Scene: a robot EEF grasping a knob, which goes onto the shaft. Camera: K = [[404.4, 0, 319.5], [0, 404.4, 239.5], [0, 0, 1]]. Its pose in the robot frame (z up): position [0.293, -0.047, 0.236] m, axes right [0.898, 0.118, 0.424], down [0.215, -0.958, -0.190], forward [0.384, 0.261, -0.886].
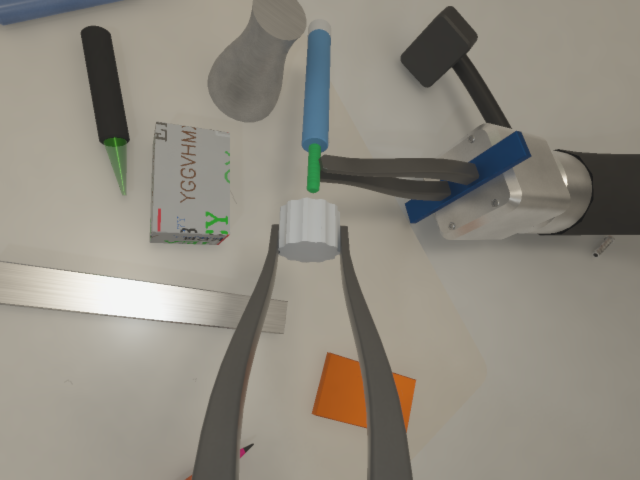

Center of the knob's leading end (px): (309, 211)
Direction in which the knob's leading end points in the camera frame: [0.01, -0.93, 0.38]
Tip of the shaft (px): (313, 190)
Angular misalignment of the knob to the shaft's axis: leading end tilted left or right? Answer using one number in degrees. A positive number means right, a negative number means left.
-1
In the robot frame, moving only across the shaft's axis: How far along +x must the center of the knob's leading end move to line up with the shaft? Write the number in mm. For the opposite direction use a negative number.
6.8
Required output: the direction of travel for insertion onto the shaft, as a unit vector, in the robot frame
[0.00, 0.98, -0.21]
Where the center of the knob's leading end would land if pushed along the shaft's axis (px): (311, 172)
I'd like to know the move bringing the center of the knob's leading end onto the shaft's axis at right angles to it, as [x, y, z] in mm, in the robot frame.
[6.8, -2.7, -12.6]
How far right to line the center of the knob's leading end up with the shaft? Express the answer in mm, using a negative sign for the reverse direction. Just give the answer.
1.1
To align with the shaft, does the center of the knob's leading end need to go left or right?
Right
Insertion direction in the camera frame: [0.03, -0.90, 0.44]
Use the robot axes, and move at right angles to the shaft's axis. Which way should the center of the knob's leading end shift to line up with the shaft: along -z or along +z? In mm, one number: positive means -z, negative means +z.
12.6
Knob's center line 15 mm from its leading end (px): (308, 245)
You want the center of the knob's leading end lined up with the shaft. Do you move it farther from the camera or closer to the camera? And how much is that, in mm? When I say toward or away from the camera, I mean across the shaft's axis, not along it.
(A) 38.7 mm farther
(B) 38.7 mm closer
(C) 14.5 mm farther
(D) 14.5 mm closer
C
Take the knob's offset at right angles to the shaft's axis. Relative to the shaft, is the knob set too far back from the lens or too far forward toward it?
Too far forward toward the lens, 14.5 mm.
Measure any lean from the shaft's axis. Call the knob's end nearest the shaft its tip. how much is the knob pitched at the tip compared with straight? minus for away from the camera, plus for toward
+4°
